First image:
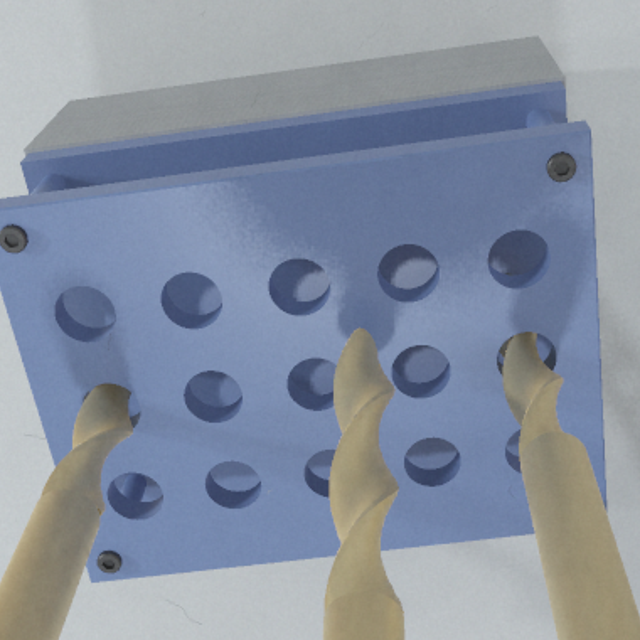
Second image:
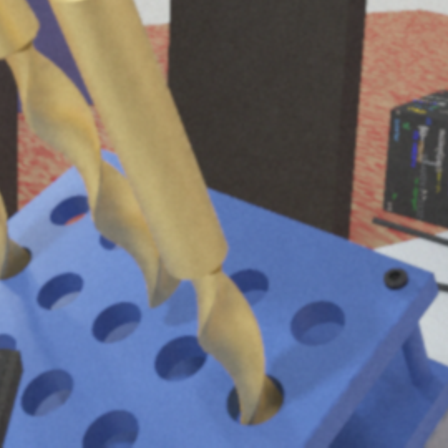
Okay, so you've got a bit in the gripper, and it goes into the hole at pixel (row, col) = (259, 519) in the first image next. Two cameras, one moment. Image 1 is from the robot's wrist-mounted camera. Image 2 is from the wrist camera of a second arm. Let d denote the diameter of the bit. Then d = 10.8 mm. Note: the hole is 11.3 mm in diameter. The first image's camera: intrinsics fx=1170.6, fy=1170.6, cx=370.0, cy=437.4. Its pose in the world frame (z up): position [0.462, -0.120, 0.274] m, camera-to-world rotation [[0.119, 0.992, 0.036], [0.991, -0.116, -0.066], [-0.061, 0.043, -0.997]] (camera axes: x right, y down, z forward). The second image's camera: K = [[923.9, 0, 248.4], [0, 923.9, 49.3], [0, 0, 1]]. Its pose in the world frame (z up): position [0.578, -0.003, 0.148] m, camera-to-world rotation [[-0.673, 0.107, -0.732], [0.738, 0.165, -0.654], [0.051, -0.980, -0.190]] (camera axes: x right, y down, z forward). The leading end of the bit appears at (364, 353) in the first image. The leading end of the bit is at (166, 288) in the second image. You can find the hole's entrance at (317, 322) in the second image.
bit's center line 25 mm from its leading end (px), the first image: (364, 433)
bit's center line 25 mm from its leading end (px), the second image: (116, 208)
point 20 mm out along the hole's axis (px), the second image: (293, 250)
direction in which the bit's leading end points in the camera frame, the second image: [0.34, 0.76, 0.55]
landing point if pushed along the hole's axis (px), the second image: (176, 311)
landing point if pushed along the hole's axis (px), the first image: (364, 337)

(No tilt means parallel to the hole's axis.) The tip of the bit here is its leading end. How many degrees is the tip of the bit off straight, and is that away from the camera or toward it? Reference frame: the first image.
6°, toward the camera

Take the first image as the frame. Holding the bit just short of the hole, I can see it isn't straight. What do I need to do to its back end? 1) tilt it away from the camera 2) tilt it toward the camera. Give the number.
2

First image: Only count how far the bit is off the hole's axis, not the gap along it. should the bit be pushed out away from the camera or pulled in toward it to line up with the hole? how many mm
pulled in toward the camera, 10.9 mm

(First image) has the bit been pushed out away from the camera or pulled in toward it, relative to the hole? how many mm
pushed out away from the camera, 10.9 mm

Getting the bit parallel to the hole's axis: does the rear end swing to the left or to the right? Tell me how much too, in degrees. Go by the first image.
1° right

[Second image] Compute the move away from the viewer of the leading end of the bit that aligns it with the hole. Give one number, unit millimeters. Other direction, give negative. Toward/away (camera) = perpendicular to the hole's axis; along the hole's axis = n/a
-18.3
